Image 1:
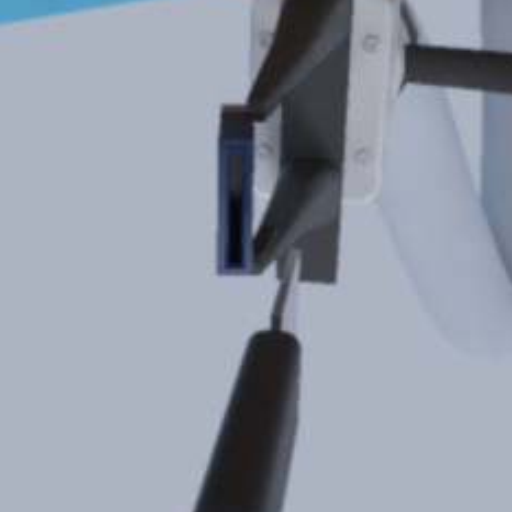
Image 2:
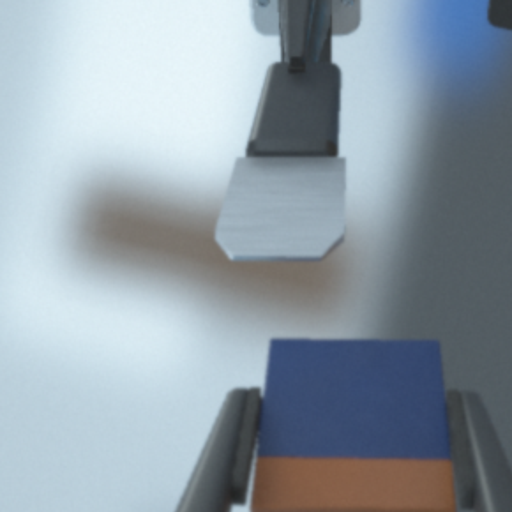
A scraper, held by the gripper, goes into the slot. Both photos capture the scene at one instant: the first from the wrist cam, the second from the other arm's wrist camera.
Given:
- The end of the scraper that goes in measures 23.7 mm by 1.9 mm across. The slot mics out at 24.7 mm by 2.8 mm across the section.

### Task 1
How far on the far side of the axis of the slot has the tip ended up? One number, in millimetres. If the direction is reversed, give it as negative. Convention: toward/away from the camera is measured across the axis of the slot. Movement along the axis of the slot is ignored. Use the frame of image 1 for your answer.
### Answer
14.8

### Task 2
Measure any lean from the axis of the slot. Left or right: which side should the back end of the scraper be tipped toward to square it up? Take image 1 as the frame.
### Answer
Right

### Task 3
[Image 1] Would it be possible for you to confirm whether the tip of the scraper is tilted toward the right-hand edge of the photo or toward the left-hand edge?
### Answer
It is tilted toward the right-hand edge.
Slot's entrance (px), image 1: (235, 209)
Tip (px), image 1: (296, 291)
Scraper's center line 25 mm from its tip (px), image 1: (283, 342)
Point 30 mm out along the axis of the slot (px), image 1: (234, 257)
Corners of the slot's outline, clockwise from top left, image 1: (229, 149), (243, 149), (241, 266), (227, 266)
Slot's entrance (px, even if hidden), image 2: (354, 352)
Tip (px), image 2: (276, 258)
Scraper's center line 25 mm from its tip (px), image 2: (286, 194)
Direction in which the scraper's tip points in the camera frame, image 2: [-0.02, 0.52, -0.85]
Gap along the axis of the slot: 10.6 mm
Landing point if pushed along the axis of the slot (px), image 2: (271, 298)
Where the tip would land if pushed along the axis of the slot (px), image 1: (293, 273)

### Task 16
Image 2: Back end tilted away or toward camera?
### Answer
away

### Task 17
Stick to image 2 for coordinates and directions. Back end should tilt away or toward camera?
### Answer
toward
